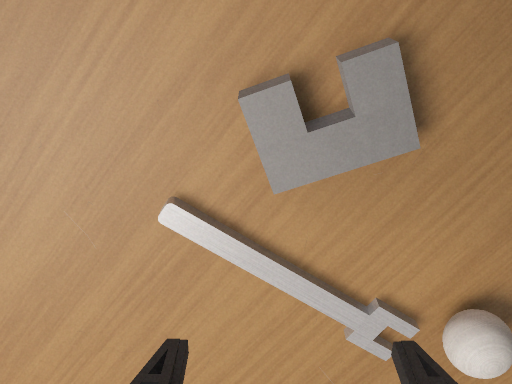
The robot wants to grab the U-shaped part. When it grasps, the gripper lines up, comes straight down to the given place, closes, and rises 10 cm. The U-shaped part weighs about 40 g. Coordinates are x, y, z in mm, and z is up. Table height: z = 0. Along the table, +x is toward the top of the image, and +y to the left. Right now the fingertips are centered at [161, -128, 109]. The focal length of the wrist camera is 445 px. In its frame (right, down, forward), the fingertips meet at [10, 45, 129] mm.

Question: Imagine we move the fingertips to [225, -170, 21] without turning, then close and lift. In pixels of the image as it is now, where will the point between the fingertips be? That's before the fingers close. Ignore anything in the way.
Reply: [384, 64]

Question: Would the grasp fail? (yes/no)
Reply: yes
